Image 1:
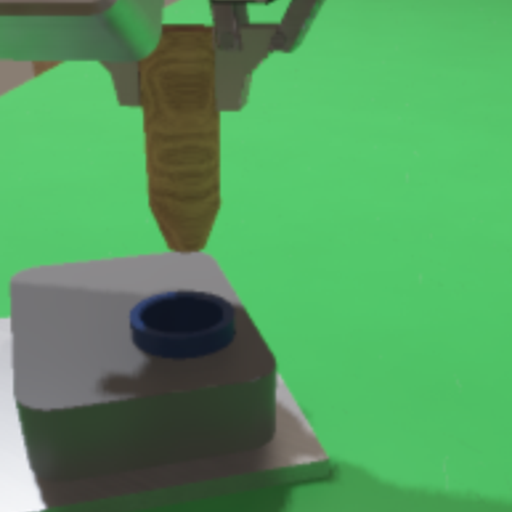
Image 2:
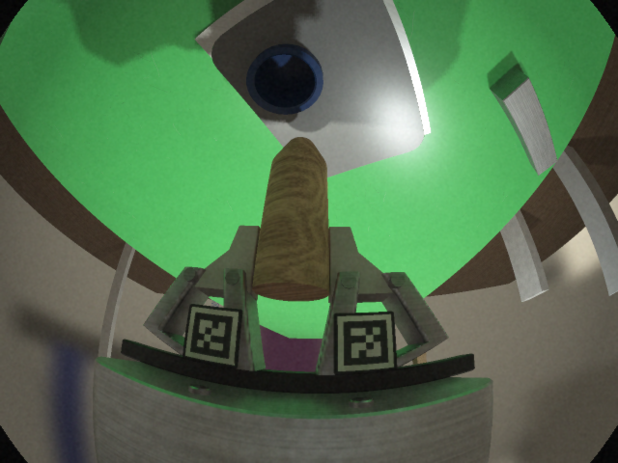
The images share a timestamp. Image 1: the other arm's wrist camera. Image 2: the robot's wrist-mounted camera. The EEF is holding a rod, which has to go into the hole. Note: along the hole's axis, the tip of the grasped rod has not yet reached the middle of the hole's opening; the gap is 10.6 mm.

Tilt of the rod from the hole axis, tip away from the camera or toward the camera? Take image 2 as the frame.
toward
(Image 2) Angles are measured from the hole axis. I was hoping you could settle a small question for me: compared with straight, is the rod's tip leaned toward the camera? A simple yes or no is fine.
Yes
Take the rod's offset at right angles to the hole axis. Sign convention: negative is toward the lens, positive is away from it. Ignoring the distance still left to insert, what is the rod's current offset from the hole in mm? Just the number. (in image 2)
27.6
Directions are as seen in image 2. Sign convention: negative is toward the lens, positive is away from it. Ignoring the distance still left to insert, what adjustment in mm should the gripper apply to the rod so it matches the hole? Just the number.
-27.6
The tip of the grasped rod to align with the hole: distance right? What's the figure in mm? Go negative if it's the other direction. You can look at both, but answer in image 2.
-12.1
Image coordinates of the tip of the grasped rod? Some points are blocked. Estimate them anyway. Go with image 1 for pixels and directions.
[186, 246]
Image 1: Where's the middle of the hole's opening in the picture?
[182, 313]
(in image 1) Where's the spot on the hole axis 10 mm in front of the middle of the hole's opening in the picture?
[180, 284]
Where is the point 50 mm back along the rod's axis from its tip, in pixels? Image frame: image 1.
[180, 91]
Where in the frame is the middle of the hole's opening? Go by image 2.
[284, 82]
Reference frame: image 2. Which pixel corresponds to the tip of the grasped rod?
[300, 147]
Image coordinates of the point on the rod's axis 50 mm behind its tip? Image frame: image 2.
[293, 242]
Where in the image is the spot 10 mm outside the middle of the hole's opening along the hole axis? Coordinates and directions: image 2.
[281, 91]
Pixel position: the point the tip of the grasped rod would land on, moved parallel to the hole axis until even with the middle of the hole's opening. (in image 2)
[301, 135]
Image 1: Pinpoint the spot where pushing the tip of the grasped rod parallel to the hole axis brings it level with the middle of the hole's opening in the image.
[188, 274]
